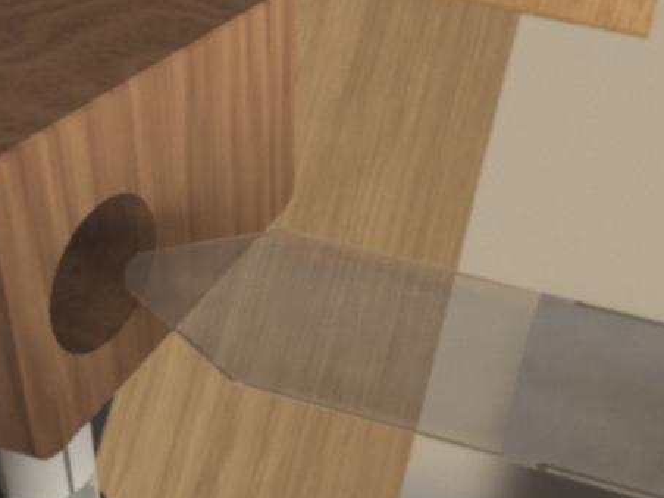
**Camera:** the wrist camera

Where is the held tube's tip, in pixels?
(135, 271)

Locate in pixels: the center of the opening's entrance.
(107, 272)

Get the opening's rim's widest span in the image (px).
171 px

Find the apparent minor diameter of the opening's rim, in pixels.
89 px

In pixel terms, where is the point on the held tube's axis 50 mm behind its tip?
(437, 350)

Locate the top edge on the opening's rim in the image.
(136, 195)

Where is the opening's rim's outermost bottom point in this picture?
(76, 354)

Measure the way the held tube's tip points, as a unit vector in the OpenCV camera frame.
[-0.97, -0.22, 0.14]

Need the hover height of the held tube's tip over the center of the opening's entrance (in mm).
3 mm

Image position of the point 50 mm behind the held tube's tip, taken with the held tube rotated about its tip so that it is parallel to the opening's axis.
(437, 350)

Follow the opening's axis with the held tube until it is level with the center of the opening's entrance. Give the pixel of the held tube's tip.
(117, 266)

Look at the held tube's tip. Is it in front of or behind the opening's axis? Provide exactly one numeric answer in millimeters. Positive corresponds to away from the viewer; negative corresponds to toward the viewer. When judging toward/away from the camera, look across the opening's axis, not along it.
2

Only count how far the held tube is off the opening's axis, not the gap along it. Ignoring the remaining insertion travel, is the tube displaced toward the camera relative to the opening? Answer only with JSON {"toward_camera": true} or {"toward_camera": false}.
{"toward_camera": false}
